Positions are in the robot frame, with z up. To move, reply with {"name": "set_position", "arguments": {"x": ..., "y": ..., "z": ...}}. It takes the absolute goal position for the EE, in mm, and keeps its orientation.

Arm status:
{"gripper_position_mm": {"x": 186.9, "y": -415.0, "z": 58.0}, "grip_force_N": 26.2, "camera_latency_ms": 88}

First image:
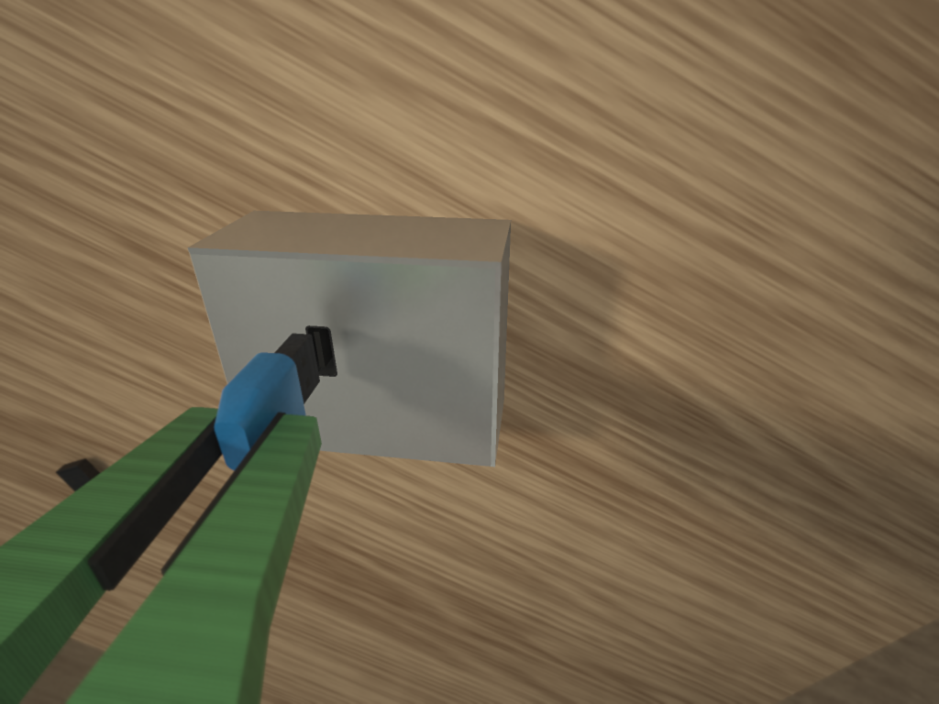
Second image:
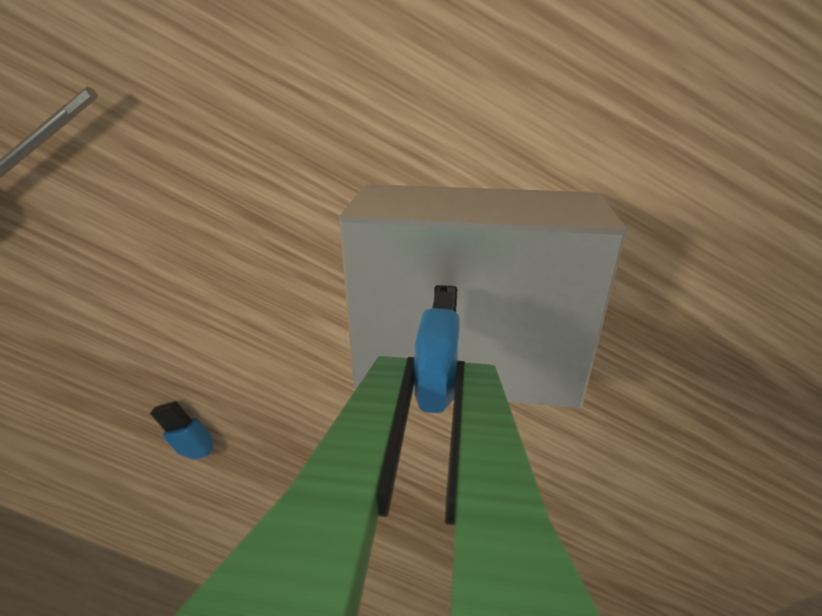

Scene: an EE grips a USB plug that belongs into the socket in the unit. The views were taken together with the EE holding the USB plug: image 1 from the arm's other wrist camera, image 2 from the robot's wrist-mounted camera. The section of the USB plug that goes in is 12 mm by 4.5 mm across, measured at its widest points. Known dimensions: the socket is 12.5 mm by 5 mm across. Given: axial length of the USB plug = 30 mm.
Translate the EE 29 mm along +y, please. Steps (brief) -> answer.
Now at {"x": 186.9, "y": -415.0, "z": 58.0}
Move by {"x": 0.0, "y": 29.0, "z": 0.0}
x: 186.9 + 0.0 = 186.9
y: -415.0 + 29.0 = -386.0
z: 58.0 + 0.0 = 58.0
Answer: {"name": "set_position", "arguments": {"x": 186.9, "y": -386.0, "z": 58.0}}
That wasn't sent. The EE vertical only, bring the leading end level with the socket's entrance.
{"name": "set_position", "arguments": {"x": 186.9, "y": -415.0, "z": 50.2}}
